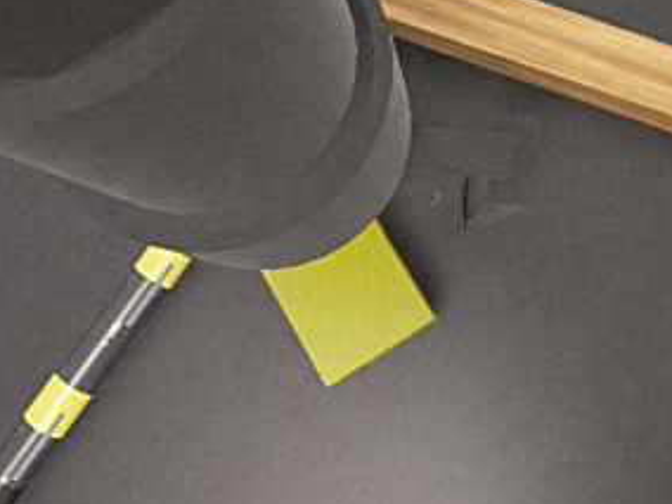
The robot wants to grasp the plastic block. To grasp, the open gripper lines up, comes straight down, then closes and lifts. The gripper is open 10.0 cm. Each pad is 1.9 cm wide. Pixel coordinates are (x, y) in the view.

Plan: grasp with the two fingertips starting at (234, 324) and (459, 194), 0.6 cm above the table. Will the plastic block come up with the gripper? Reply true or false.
true
